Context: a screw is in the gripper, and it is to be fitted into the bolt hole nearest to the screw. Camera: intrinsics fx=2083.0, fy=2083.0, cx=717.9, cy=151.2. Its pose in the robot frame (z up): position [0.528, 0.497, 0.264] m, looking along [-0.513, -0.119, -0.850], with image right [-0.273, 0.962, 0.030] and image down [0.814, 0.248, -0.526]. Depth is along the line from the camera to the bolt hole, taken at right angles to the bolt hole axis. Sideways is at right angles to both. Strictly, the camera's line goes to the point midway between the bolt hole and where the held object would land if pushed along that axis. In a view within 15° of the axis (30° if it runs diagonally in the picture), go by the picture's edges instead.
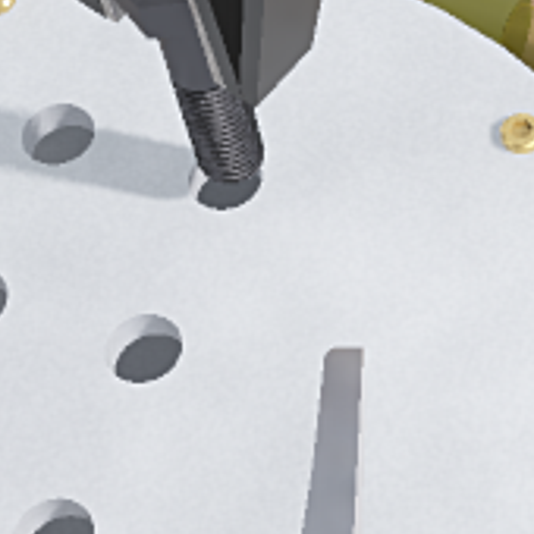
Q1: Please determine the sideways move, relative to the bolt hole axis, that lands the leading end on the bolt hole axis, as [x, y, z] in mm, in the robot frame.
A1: [-0.5, -2.2, 0.0]
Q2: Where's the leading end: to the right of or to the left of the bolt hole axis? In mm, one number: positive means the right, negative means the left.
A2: 1
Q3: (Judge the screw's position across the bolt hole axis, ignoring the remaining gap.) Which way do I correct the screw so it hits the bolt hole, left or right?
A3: left
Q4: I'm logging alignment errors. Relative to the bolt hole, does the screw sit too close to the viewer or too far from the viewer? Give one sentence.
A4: It sits too close to the viewer.
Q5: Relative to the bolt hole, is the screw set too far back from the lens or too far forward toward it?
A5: Too far forward toward the lens, 2 mm.
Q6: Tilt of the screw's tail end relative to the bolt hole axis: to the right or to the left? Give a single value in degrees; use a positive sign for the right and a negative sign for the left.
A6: 1
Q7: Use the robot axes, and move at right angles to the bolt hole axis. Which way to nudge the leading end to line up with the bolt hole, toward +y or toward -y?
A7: -y
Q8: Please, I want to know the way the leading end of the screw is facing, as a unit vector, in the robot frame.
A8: [0.00, -0.01, -1.00]
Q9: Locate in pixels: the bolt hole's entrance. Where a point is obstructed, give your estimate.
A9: (225, 178)
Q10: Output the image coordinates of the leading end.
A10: (231, 157)
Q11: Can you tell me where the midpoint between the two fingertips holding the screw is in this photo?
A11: (194, 24)
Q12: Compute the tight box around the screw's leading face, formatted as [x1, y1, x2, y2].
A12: [198, 129, 264, 185]
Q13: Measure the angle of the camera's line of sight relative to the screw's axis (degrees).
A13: 33
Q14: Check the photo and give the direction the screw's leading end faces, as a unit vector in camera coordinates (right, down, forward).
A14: [-0.04, 0.52, 0.85]
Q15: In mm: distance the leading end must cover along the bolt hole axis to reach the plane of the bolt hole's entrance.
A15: 7 mm
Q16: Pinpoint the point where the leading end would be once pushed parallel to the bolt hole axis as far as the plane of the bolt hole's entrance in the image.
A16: (241, 186)
